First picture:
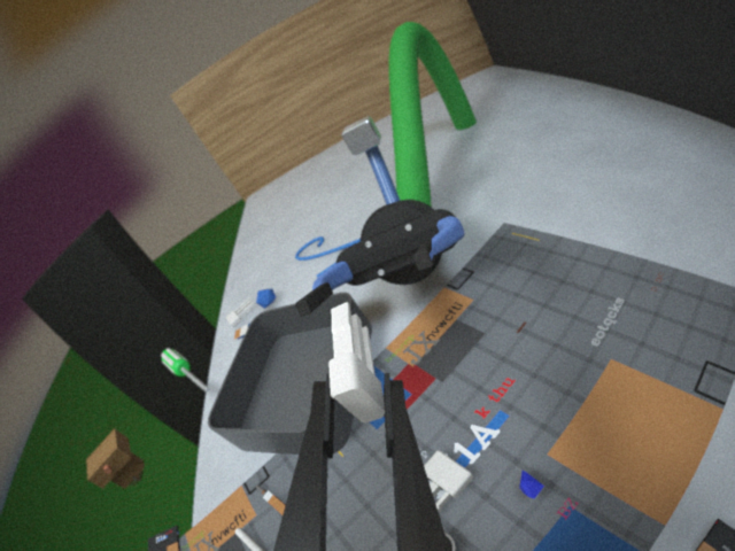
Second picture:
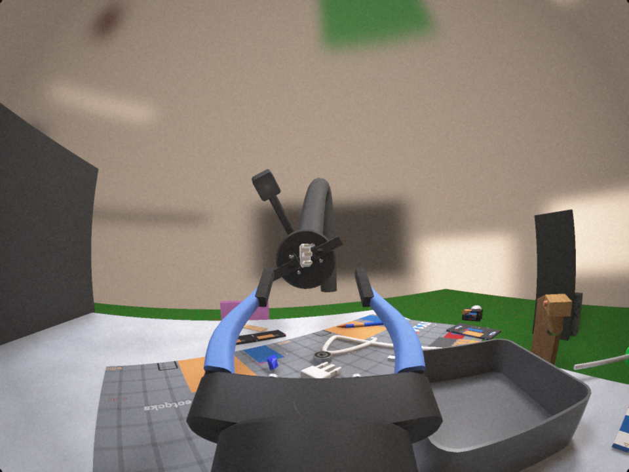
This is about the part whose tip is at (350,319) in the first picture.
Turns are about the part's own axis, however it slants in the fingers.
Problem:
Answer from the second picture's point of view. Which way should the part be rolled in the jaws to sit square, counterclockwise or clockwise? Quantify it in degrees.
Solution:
Counterclockwise, 26 deg
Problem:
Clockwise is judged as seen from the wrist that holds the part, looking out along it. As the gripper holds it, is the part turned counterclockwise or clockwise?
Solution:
Counterclockwise
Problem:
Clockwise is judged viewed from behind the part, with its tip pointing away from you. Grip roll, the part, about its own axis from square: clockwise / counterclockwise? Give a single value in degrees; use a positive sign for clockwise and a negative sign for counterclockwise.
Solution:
-26
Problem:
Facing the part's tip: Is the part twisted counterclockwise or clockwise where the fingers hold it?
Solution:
Clockwise
